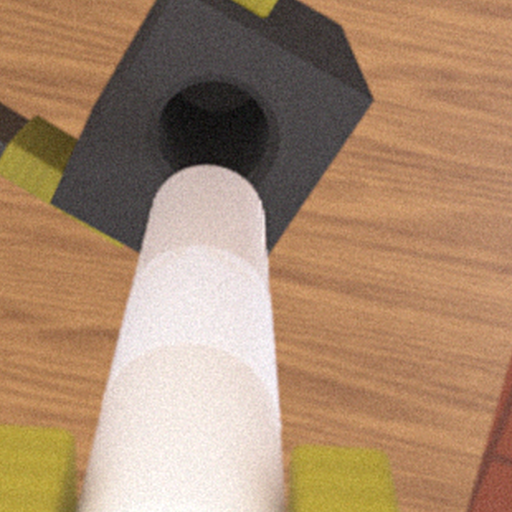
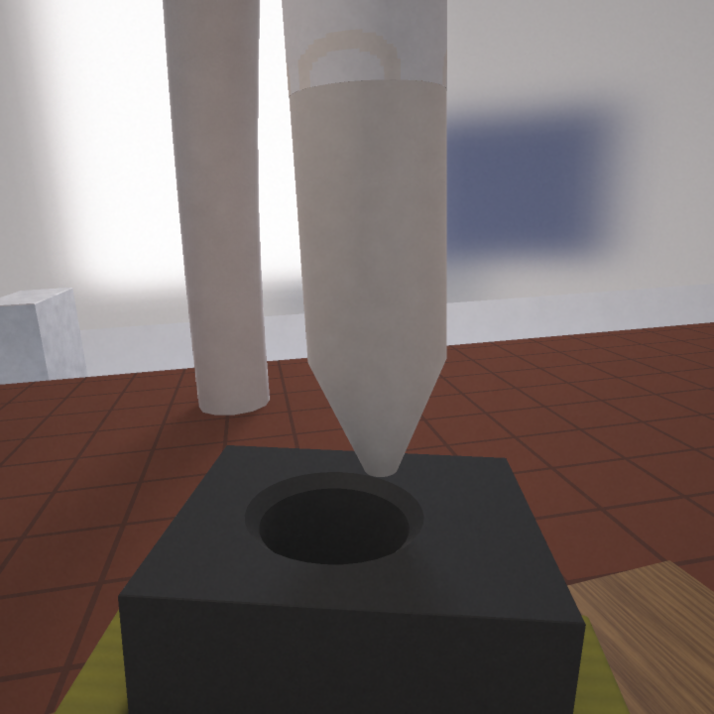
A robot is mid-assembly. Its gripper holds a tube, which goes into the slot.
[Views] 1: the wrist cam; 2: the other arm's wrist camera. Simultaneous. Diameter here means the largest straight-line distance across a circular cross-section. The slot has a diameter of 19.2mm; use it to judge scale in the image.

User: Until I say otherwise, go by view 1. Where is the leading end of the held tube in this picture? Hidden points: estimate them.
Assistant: (210, 184)
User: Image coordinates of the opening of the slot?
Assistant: (212, 138)
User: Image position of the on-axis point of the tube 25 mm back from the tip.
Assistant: (205, 245)
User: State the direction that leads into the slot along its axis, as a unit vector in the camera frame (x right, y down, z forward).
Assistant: [0.09, -0.26, 0.96]
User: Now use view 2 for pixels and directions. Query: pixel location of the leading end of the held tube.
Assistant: (381, 469)
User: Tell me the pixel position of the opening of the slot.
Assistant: (334, 511)
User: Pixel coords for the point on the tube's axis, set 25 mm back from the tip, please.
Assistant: (374, 277)
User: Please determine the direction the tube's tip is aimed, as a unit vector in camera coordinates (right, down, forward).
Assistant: [0.04, 0.96, 0.28]
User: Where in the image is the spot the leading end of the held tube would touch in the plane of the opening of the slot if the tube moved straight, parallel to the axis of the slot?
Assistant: (379, 501)
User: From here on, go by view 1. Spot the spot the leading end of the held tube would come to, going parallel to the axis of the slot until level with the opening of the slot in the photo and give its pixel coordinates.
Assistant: (210, 173)
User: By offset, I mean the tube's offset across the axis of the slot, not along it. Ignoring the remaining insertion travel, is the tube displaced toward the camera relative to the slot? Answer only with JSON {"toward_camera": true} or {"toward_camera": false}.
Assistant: {"toward_camera": false}
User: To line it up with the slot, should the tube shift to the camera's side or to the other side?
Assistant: the camera's side
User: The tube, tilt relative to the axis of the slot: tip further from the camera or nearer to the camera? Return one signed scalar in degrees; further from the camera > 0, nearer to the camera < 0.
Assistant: 4
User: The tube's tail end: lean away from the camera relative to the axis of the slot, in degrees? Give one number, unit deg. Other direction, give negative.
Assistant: -4
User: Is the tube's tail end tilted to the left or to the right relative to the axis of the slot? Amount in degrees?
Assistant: 0 degrees
